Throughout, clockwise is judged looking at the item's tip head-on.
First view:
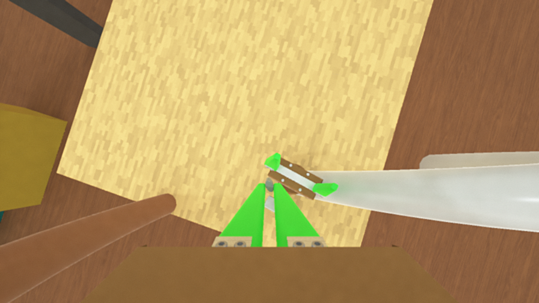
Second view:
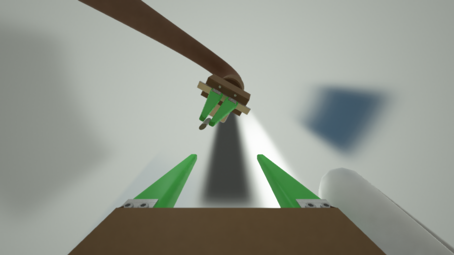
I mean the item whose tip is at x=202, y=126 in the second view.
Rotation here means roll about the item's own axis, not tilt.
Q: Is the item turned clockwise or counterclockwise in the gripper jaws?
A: clockwise
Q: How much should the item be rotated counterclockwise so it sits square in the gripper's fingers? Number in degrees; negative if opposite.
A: 24.3
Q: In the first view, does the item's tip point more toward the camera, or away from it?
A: away
